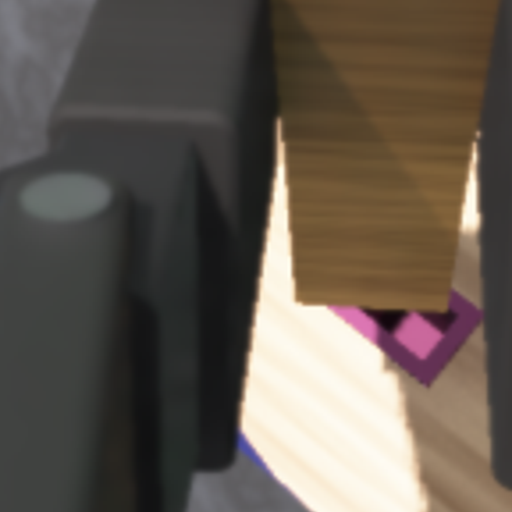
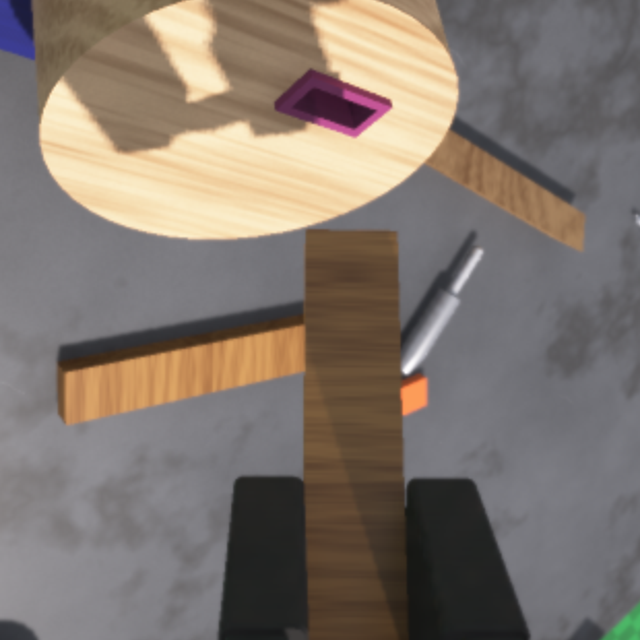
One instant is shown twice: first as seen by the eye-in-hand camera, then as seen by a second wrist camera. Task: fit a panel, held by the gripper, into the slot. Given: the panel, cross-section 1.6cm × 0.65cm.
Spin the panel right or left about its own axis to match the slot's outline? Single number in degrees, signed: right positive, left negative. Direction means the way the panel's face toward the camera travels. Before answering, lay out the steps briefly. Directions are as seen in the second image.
Across its leading end, its midline runs from (305, 236) to (395, 237)
Matched to the slot, that would run from (315, 225) to (383, 248)
So it's rolled about 38° left
Answer: 38
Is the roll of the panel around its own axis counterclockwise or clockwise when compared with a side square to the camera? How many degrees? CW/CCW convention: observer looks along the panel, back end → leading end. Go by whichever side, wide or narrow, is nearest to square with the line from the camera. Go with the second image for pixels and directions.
4° clockwise
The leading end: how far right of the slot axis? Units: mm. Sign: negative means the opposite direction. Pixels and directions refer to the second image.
-2.1
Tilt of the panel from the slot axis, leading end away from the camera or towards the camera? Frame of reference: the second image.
Towards
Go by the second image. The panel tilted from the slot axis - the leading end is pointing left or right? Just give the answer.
Right
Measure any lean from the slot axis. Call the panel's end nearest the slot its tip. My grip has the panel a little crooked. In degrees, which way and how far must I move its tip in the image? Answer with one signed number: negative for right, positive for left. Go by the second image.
10°
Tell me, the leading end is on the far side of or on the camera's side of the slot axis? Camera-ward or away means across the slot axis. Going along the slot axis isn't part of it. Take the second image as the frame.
Camera's side
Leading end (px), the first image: (371, 279)
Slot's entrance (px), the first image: (389, 296)
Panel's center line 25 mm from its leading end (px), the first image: (375, 191)
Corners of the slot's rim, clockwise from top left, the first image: (356, 235), (459, 315), (422, 360), (320, 278)
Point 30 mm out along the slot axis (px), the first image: (348, 234)
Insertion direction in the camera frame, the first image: [0.20, 0.34, 0.92]
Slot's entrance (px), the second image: (334, 109)
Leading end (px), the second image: (350, 236)
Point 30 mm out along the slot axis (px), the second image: (363, 242)
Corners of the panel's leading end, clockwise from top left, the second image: (305, 228), (397, 230), (393, 244), (305, 243)
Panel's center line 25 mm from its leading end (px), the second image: (351, 373)
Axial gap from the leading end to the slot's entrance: 31.4 mm
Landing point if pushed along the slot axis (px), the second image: (320, 94)
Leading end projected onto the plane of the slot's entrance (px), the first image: (411, 339)
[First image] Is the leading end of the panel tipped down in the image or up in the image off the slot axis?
Down
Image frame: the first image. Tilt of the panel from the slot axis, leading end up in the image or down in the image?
Down
